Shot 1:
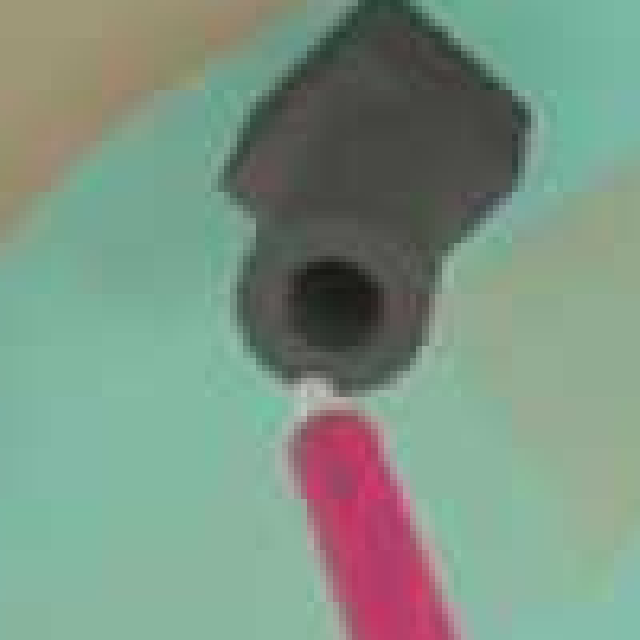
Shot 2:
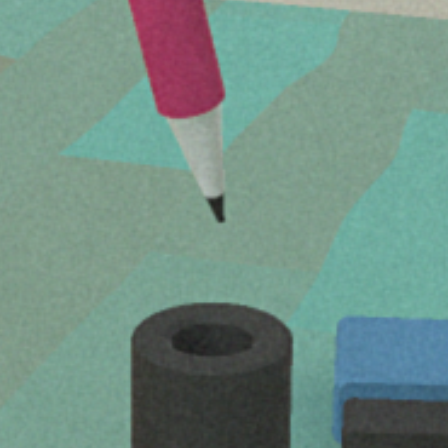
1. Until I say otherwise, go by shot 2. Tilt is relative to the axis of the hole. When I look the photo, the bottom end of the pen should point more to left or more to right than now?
left
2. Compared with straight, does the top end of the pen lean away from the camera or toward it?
toward
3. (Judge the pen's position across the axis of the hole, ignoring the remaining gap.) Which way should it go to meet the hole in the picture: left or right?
Left
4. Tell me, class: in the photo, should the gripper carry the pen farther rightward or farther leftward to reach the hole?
It should carry it farther leftward.
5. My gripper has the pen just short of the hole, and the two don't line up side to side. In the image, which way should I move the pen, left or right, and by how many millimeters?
Left, 0.8 mm
